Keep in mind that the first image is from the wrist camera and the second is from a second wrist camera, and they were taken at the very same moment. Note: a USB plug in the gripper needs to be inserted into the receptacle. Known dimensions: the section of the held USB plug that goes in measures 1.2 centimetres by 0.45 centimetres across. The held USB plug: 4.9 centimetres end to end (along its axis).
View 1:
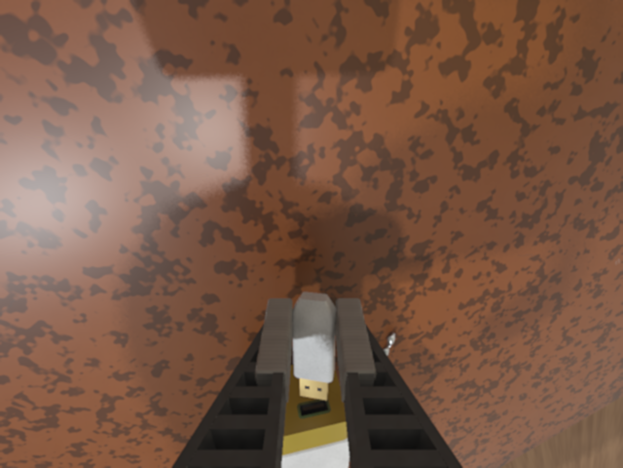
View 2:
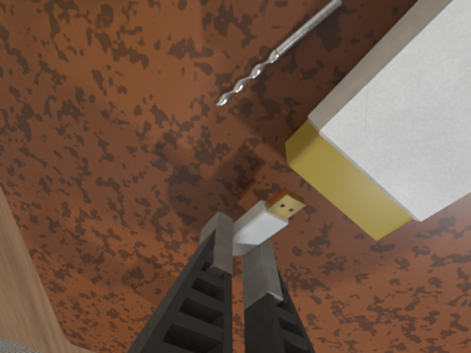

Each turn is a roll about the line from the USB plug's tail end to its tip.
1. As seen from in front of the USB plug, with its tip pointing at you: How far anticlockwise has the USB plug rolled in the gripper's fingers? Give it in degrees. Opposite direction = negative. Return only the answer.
11.2
